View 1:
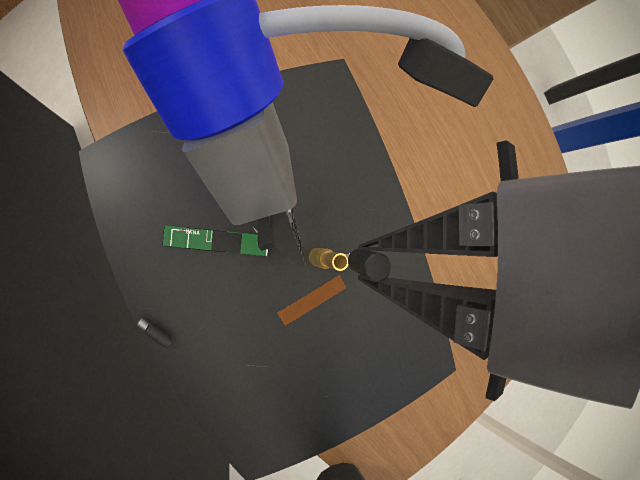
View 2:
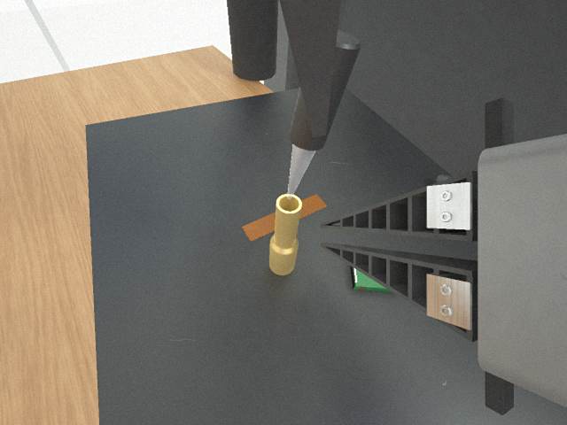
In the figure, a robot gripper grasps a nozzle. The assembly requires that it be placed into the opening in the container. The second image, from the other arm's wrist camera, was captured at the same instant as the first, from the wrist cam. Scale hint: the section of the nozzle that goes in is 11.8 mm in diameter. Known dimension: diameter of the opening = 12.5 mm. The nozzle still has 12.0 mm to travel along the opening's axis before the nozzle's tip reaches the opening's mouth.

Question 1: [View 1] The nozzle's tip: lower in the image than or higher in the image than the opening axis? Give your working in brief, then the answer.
Tip at (346, 255), opening at (340, 262)
Gap along the axis ≈ 12.0 mm
Pushed straight in, it lands at (341, 254)
Its miss has a component of 7.3 px toward the top of the picture
Scale that way ≈ 1.13 px/mm
Offset = 7.3 / 1.13 = 6.5 mm
Final answer: higher
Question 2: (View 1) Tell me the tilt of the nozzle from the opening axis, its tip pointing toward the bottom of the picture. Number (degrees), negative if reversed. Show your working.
Tip at (346, 255)
50 mm back along its center line: (363, 262)
If it were straight, that would be at (373, 259)
The difference has a component of 4.5 px toward the bottom of the picture
At about 1.48 px/mm, that's 4.5 / 1.48 = 3.0 mm
Its rear end leans asin(3.0 / 50) = 3° that way, so its tip points toward the top of the picture
Final answer: -3
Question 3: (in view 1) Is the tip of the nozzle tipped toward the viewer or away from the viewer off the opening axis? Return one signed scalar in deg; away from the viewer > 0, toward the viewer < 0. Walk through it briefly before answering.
If it were straight, the nozzle would be seen about 21° from end-on
It's seen about 14° from end-on
Its rear end leans 21 - 14 = 7° toward the viewer, so its tip points away from the viewer
Final answer: +7
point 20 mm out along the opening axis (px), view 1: (348, 263)
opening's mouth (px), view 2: (289, 203)
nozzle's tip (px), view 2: (289, 198)
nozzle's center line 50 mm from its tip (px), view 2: (313, 115)
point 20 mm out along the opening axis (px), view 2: (291, 179)
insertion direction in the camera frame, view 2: [-0.06, 0.62, 0.78]
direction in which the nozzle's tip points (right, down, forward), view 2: [-0.19, 0.64, 0.74]
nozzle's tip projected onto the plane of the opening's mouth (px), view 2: (287, 211)
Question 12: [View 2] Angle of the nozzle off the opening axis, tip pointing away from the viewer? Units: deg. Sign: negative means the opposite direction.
-3
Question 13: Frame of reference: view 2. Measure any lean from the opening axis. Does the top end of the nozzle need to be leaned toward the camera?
Yes
